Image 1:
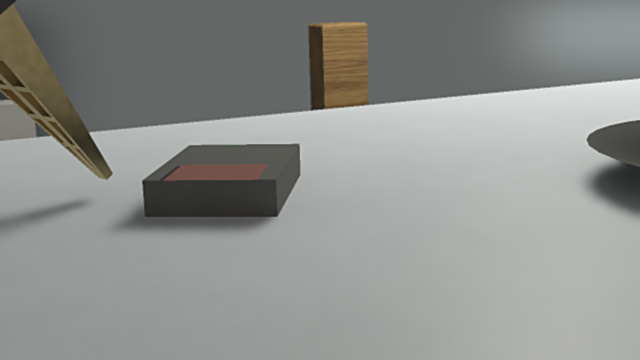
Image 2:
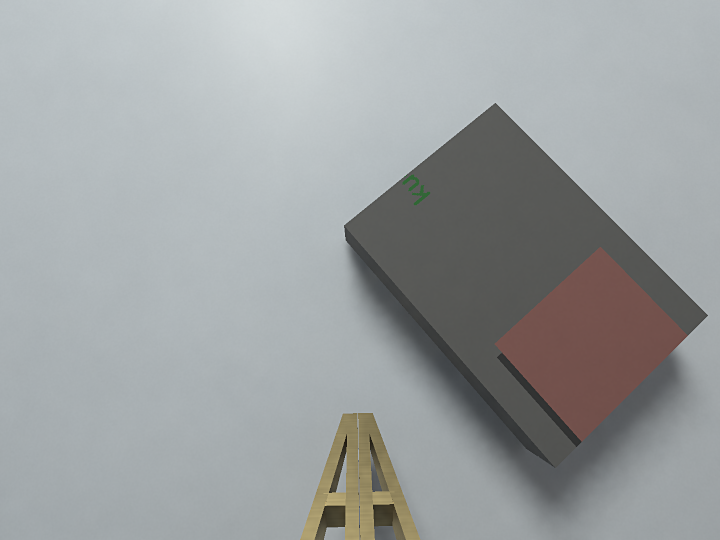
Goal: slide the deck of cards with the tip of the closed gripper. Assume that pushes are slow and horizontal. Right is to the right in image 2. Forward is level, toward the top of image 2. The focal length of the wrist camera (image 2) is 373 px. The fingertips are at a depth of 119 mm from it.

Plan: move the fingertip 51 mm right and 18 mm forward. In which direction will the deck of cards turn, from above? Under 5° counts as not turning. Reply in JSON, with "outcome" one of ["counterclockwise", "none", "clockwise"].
{"outcome": "counterclockwise"}

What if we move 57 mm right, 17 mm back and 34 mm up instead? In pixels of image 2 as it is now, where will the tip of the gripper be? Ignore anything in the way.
(616, 534)
